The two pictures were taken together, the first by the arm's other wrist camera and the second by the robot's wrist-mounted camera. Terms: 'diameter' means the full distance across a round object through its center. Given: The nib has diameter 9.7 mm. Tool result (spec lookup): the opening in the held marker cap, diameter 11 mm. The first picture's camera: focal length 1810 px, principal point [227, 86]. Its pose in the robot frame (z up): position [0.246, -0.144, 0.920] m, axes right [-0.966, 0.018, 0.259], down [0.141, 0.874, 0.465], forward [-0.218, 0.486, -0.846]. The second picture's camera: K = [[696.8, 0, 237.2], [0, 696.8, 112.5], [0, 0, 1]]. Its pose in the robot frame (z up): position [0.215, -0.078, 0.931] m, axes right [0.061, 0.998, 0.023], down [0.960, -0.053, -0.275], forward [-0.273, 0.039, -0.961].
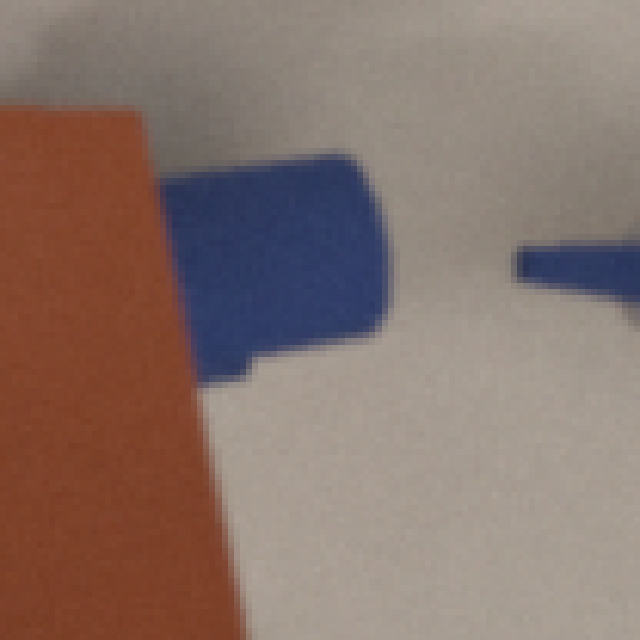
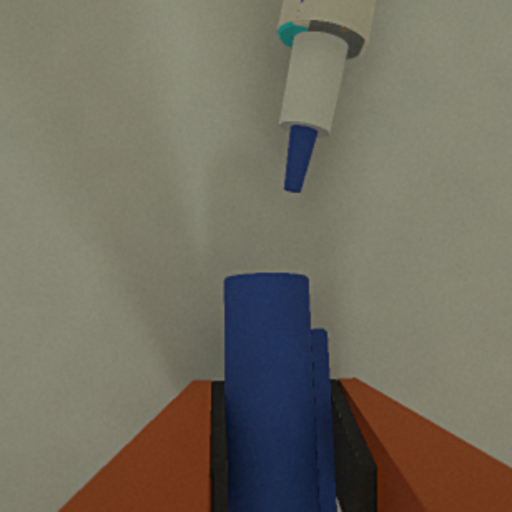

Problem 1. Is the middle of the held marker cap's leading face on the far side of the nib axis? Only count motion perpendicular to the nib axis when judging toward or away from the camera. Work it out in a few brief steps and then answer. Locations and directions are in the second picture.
The second picture: leading end at [266, 277], nib at [292, 190]
The first picture: leading end at [355, 244], nib at [522, 264]
Let g be the gap along the axis, d the offset away from the second picture's camera, and s the offset to the right in the second picture
s ≈ -1.4 mm
In the second picture it looks 14.3 mm out along the axis: 0.98 g + 0.18 d = 14.3
In the first picture it looks -0.6 mm across the axis (down is positive): -0.46 d + 0.89 s = -0.6
Solving: g = 14.8 mm, d = -1.4 mm
Answer: no

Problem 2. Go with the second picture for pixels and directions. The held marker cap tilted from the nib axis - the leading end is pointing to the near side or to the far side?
far side

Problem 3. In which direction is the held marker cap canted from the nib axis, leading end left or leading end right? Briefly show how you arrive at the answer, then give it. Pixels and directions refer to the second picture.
Leading end at [266, 277]
30 mm back along its center line: [271, 489]
If it were straight, that would be at [225, 481]
The difference has a component of 46.7 px right
At about 6.91 px/mm, that's 46.7 / 6.91 = 6.8 mm
Its back end leans asin(6.8 / 30) = 13° that way, so its leading end points left
Answer: left
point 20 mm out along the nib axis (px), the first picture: [277, 246]
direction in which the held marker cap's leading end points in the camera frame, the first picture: [0.95, -0.13, 0.30]
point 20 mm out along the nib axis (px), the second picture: [268, 312]
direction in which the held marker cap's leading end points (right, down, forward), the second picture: [-0.01, -0.94, 0.34]
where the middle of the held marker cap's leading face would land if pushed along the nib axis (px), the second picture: [284, 187]
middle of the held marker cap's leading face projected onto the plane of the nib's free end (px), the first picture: [536, 258]

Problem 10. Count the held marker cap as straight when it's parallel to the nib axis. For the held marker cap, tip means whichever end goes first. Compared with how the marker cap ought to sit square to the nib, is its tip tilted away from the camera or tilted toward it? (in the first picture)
Toward it
